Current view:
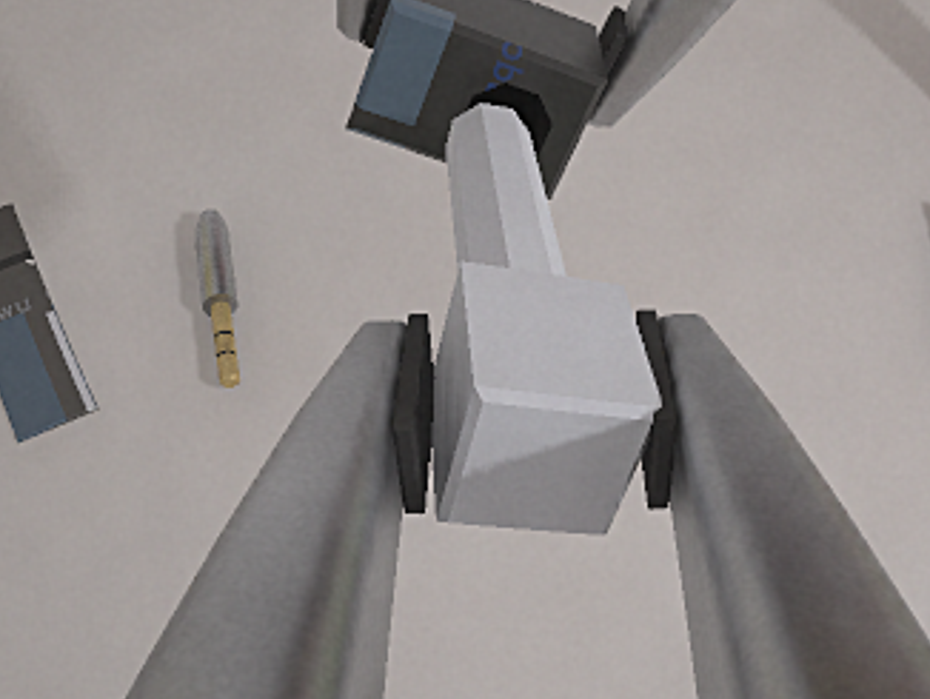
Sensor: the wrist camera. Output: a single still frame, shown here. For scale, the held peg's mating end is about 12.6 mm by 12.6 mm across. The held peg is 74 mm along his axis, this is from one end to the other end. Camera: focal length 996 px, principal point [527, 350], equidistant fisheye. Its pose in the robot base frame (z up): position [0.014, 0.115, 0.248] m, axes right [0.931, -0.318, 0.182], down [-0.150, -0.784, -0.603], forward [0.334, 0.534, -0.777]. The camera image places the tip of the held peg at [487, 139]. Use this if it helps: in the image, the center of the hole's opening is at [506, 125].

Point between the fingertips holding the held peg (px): [533, 353]
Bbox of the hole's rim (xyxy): [461, 84, 550, 165]
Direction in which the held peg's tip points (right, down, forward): [-0.11, -0.62, 0.77]
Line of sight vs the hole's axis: 24°
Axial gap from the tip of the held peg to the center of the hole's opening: 8.5 mm
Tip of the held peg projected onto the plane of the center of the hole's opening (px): [488, 118]
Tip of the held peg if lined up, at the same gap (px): [505, 146]

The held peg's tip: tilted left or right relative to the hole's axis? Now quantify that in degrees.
Left, 6°

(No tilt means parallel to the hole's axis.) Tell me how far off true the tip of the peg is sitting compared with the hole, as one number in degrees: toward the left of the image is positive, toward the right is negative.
6°

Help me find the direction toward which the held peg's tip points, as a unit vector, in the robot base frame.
[0.25, 0.94, -0.25]

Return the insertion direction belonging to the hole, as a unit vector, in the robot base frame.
[0.35, 0.90, -0.27]

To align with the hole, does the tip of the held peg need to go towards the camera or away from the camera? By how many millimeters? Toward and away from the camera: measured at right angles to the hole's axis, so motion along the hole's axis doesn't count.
Away, 1.2 mm

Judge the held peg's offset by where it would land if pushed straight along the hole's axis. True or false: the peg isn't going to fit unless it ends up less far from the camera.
False

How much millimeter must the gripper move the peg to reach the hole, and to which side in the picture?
3.0 mm to the right

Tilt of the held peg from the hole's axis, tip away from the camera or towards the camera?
Towards

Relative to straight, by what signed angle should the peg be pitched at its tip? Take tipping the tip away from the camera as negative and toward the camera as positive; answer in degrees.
-2°
